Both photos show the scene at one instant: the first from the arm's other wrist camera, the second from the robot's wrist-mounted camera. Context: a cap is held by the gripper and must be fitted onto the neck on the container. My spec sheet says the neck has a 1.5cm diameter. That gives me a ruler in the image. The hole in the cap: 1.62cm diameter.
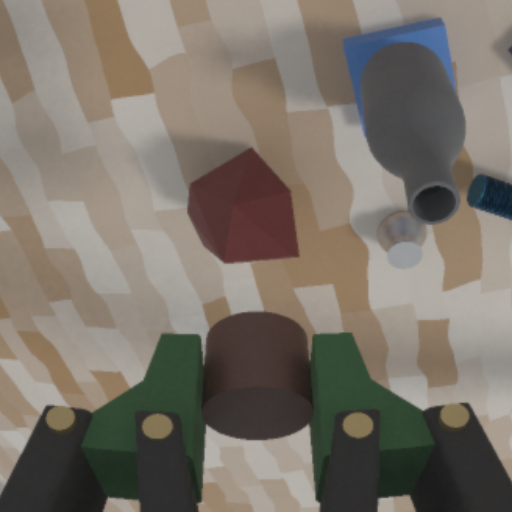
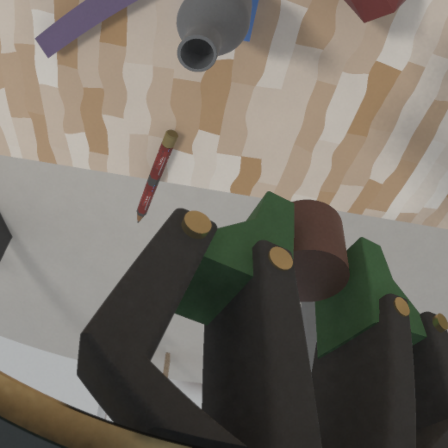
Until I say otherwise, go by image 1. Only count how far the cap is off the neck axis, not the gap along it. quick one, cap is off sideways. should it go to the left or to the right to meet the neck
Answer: to the right

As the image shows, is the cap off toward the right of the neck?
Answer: No

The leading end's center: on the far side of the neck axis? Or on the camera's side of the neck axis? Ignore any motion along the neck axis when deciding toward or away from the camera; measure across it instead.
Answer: camera's side

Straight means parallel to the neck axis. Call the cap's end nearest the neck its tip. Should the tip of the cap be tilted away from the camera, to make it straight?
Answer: Yes

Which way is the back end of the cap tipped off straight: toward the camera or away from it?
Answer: The back end is tipped away from the camera.

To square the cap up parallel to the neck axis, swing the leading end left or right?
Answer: right

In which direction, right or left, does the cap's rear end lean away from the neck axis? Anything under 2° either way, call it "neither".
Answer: right
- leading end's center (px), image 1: (256, 341)
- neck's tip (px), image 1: (434, 204)
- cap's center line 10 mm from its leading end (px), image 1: (257, 383)
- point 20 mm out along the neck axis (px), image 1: (444, 248)
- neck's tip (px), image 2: (196, 54)
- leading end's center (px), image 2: (305, 227)
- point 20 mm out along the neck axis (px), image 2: (186, 76)
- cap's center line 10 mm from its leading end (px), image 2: (306, 255)
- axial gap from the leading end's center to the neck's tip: 5.91 cm
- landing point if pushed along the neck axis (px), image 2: (291, 111)
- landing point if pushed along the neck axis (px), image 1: (281, 181)
